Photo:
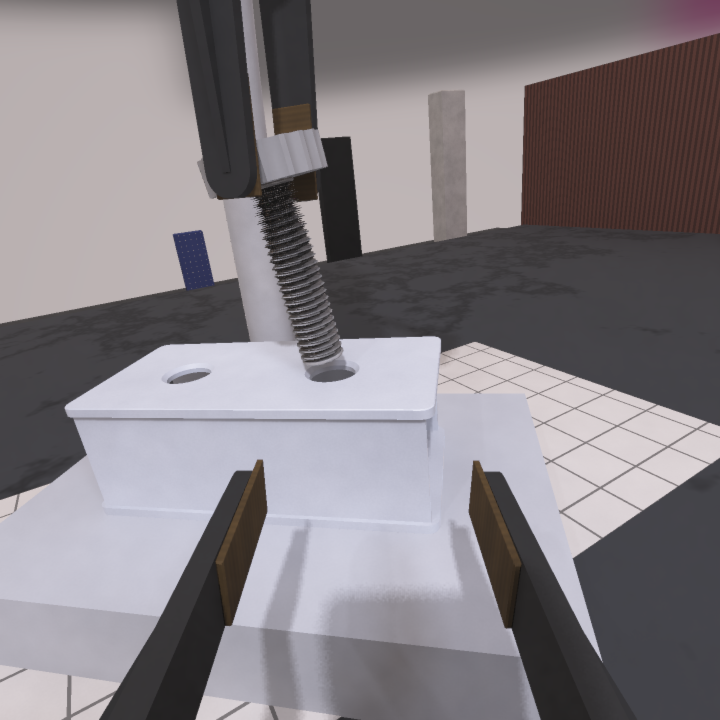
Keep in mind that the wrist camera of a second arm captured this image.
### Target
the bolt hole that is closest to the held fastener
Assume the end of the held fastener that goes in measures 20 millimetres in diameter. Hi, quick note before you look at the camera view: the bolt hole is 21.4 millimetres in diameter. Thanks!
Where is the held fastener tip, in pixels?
(323, 356)
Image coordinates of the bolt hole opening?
(332, 370)
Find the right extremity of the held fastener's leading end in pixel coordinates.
(342, 351)
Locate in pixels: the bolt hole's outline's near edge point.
(333, 379)
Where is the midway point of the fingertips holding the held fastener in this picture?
(273, 199)
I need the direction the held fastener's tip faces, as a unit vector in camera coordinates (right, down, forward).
[0.25, 0.90, 0.37]
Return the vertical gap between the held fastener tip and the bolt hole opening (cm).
0.65 cm
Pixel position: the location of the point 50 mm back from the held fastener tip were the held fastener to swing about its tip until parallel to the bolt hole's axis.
(307, 246)
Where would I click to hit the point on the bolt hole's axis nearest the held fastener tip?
(330, 357)
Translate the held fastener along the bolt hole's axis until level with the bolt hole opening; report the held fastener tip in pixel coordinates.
(325, 369)
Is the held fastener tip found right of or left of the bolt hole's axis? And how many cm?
Left, 0.31 cm
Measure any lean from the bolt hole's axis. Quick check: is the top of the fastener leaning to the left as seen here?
Yes.
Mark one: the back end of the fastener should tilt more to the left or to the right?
right
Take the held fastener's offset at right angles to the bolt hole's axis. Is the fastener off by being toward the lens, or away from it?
Away from the lens, 1.9 mm.
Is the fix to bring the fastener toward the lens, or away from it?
Toward the lens, 1.9 mm.
